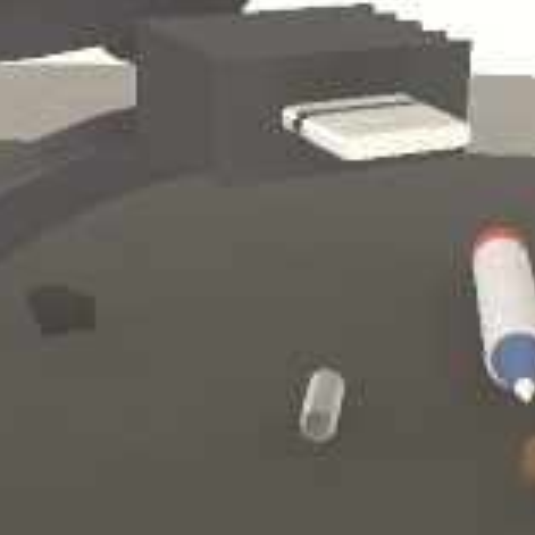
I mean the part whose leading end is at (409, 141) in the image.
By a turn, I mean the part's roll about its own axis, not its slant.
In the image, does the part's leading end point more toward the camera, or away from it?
Toward
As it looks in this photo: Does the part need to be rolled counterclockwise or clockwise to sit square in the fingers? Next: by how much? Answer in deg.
Counterclockwise, 24°
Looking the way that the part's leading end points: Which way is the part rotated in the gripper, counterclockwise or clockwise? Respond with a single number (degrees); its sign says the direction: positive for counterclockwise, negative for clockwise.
24
